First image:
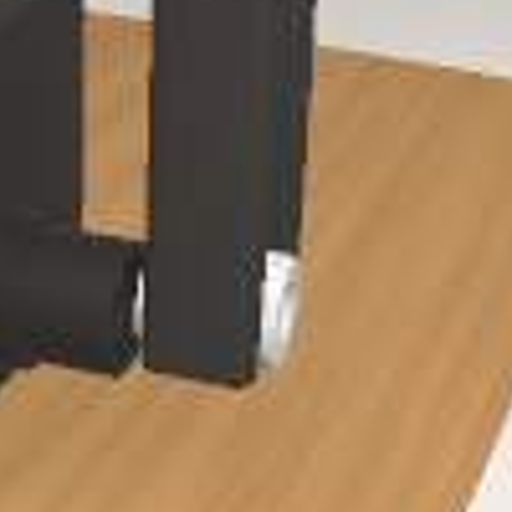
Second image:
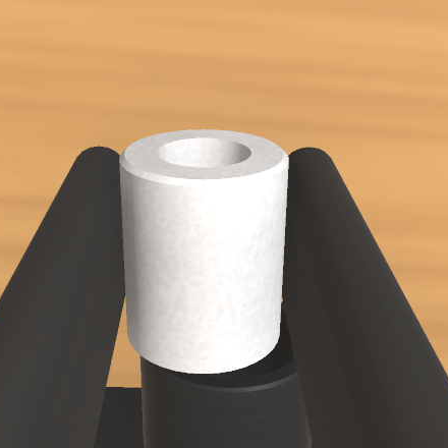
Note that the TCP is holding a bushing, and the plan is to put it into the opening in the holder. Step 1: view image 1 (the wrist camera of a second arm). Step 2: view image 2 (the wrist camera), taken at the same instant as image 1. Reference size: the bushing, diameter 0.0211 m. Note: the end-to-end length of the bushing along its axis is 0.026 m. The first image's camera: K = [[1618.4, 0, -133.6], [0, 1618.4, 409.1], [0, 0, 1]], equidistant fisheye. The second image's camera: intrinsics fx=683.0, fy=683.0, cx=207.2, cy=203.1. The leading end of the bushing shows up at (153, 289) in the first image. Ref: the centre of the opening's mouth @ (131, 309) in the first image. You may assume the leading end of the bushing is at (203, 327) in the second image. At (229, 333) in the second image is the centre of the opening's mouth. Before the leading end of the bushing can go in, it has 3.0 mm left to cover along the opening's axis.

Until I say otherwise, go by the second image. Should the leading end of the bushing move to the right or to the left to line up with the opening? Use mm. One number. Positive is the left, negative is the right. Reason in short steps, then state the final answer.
Leading end at (203, 327), opening at (229, 333)
Gap along the axis ≈ 3.0 mm
Pushed straight in, it lands at (203, 345)
Its miss has a component of 25.5 px to the left
Scale that way ≈ 7.0 px/mm
Offset = 25.5 / 7.0 = 3.6 mm
Final answer: -3.6
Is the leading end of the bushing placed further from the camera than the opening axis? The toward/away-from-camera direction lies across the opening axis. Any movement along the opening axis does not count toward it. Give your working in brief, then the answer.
The second image: leading end at (203, 327), opening at (229, 333)
The first image: leading end at (153, 289), opening at (131, 309)
Let g be the gap along the axis, d the offset away from the second image's camera, and s the offset to the right in the second image
s ≈ -3.6 mm
In the second image it looks 0.7 mm out along the axis: 0.84 g + 0.55 d + 0.01 s = 0.7
In the first image it looks -4.5 mm across the axis (down is positive): 0.9 d + 0.44 s = -4.5
Solving: g = 3.0 mm, d = -3.2 mm
Final answer: no
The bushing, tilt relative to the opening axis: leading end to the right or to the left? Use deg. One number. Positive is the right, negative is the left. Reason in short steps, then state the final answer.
Leading end at (203, 327)
20 mm back along its center line: (204, 193)
If it were straight, that would be at (204, 193)
The difference has a component of 0.0 px to the right
At about 7.81 px/mm, that's 0.0 / 7.81 = 0.0 mm
Its tail end leans asin(0.0 / 20) = 0° that way
Final answer: 0
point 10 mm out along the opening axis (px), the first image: (183, 319)
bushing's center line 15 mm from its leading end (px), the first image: (231, 302)
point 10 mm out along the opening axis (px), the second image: (230, 272)
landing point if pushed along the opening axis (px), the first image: (138, 286)
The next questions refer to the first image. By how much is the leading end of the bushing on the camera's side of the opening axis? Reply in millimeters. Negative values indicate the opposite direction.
-1.9
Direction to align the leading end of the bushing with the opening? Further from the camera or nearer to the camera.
nearer
